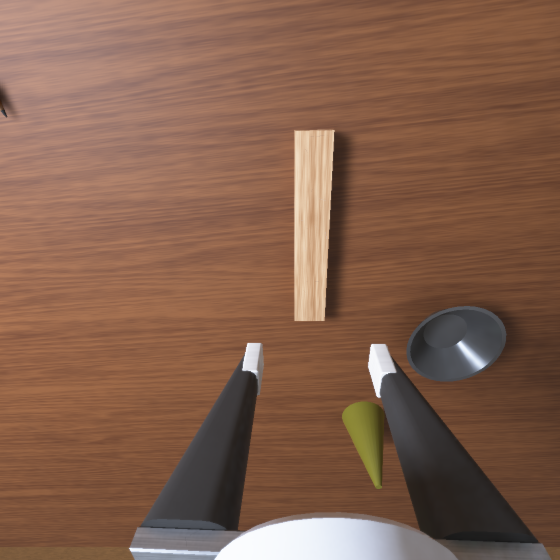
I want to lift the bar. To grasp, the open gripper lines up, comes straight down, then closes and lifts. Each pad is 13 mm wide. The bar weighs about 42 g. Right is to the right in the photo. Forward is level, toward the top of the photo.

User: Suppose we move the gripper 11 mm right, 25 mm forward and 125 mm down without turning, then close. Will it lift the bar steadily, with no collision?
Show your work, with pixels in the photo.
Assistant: Open fingertips: [288, 234] and [355, 233]
Their height above the table: 6 mm
Way in: clear.
The fingers overlap it by 9 mm from their tips.
Width at the pads: 28 mm
Once gripped, the pads press on it head-on.
Weight: about 42 g
Center of mass: [311, 236], 2 mm horizontally from the middle of where it's gripped
The pads can hold that.
Answer: Yes.

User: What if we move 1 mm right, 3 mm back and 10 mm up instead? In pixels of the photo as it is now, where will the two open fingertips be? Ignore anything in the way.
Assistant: [263, 371] and [374, 372]

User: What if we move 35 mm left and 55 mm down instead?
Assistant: [220, 300] and [301, 300]

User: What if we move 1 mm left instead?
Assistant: [260, 354] and [366, 355]

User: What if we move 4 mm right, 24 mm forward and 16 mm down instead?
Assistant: [272, 300] and [376, 300]

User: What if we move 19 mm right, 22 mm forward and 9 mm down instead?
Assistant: [300, 311] and [409, 311]

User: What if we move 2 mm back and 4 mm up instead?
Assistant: [262, 362] and [370, 363]

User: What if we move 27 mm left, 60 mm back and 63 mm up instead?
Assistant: [193, 549] and [318, 555]

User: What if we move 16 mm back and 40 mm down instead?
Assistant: [269, 332] and [353, 333]
